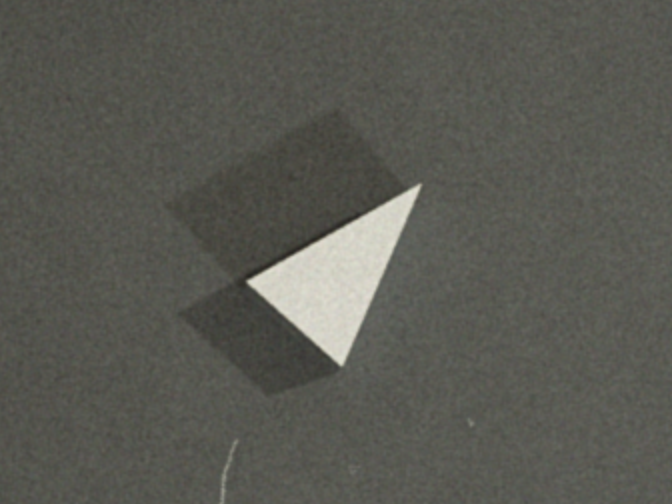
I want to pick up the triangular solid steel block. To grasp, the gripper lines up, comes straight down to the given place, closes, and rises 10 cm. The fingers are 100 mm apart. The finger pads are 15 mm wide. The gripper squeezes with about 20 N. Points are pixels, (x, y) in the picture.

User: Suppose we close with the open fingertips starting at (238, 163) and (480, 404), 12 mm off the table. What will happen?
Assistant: It's held firmly, and lifts cleanly.
